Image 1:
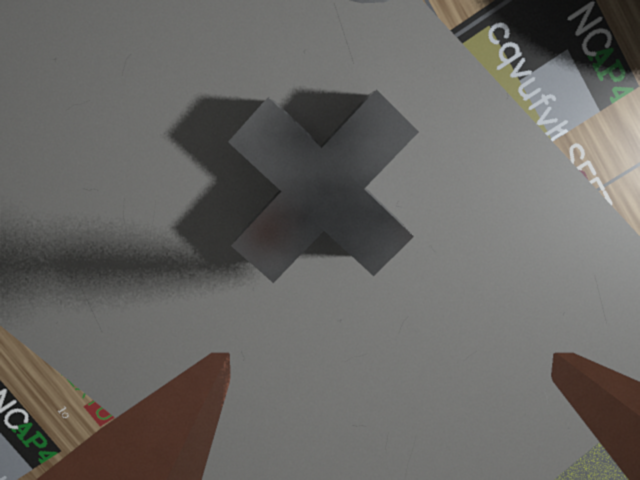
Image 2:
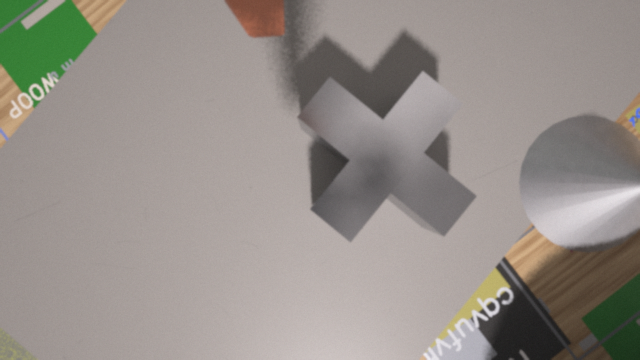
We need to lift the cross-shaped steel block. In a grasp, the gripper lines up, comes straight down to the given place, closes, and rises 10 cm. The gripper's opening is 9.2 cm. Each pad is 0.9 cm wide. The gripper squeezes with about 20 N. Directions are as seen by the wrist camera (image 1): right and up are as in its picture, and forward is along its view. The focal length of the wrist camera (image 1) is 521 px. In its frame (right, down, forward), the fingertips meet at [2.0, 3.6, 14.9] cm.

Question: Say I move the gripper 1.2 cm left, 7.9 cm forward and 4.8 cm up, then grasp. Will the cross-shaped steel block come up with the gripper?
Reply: Yes.

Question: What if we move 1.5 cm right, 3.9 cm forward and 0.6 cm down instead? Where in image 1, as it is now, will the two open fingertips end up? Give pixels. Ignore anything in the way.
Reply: [291, 355] and [545, 355]

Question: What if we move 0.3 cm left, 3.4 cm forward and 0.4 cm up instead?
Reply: [237, 331] and [499, 331]
